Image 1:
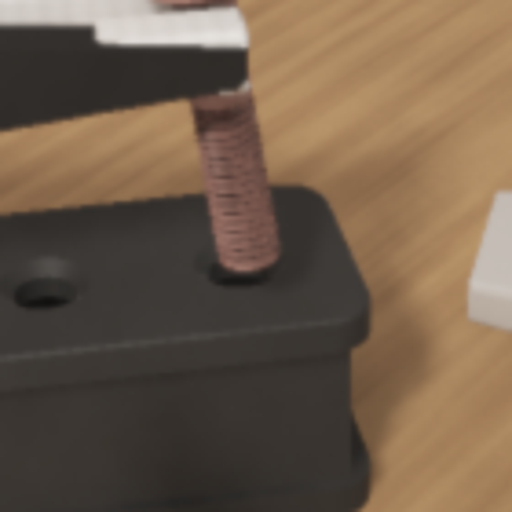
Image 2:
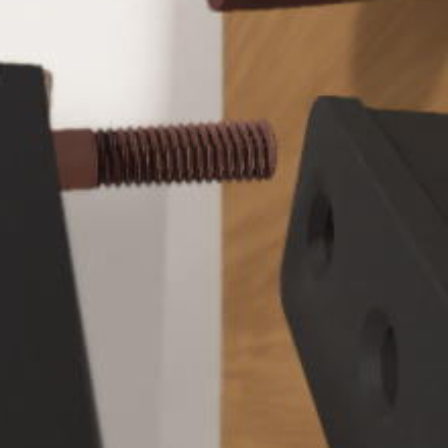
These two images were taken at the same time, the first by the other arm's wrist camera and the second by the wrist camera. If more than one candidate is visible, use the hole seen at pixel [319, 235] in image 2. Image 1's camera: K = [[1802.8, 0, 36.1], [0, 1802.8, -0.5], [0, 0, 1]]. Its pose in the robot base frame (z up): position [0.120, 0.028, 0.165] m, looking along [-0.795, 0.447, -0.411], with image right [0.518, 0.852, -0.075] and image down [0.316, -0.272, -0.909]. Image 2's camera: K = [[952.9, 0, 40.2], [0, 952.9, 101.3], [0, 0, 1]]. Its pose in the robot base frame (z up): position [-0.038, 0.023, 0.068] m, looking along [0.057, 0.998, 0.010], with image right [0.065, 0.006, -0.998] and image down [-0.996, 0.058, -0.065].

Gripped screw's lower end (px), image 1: [250, 255]
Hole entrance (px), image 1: [239, 261]
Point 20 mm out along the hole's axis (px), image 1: [234, 130]
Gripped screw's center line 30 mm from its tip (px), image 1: [210, 38]
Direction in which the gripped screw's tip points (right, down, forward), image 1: [0.20, 0.92, 0.35]
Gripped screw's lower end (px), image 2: [267, 149]
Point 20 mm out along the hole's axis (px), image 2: [168, 225]
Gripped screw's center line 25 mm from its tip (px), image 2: [70, 159]
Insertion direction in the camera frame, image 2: [1.00, 0.06, -0.01]
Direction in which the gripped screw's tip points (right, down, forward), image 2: [1.00, -0.05, 0.07]
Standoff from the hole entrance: 8.8 mm
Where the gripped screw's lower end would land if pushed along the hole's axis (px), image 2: [337, 154]
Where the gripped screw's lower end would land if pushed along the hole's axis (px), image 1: [251, 314]
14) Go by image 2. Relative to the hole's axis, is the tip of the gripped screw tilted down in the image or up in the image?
Up
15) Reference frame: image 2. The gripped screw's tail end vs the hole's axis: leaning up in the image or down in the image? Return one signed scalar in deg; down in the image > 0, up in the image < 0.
7
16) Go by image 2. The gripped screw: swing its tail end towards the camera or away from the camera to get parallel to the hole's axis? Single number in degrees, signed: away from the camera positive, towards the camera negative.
4
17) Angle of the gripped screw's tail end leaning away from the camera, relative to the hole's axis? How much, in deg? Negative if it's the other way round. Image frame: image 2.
-4
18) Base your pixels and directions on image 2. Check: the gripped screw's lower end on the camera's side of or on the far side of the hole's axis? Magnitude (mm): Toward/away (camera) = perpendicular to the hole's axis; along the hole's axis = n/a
Camera's side, 6.4 mm
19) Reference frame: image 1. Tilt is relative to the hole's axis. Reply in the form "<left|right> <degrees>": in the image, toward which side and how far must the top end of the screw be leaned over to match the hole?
right 7
